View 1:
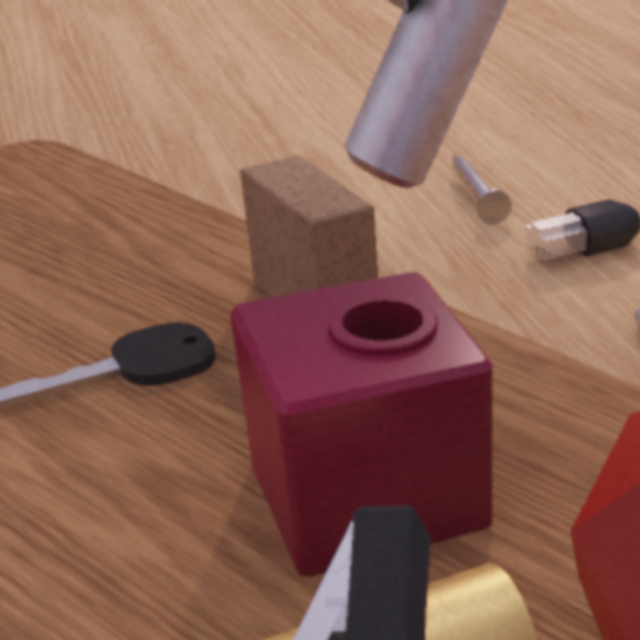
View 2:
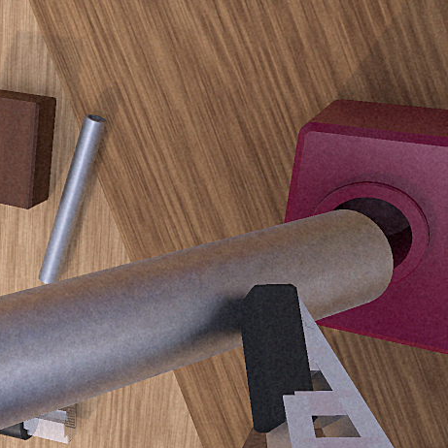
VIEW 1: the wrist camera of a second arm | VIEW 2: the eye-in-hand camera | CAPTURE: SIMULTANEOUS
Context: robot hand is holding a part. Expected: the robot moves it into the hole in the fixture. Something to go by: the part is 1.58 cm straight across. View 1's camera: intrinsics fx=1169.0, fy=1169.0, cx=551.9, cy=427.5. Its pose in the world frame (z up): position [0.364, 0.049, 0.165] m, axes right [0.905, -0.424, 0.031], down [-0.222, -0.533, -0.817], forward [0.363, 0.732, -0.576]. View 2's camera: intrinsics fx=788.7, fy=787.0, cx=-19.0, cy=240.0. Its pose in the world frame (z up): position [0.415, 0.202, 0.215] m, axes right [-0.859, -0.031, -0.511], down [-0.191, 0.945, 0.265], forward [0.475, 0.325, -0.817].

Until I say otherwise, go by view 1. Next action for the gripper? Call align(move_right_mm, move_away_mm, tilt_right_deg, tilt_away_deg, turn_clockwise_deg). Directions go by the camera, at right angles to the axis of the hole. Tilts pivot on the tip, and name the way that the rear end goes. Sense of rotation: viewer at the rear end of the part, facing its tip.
align(-1.0, 6.6, -27, -13, 0)
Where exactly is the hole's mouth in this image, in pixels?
x=382, y=319
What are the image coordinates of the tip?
x=379, y=173
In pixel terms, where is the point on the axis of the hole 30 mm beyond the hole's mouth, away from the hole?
x=374, y=182
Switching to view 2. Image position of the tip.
x=355, y=254
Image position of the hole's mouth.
x=365, y=237
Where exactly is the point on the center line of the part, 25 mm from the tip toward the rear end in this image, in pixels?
x=245, y=287
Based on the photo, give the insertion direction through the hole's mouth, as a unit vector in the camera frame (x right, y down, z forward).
[0.51, -0.26, 0.82]
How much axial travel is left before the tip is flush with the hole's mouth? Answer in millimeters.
34.6 mm
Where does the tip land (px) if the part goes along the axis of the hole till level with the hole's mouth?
x=377, y=206
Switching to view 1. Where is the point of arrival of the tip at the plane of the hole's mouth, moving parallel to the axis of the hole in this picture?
x=389, y=336
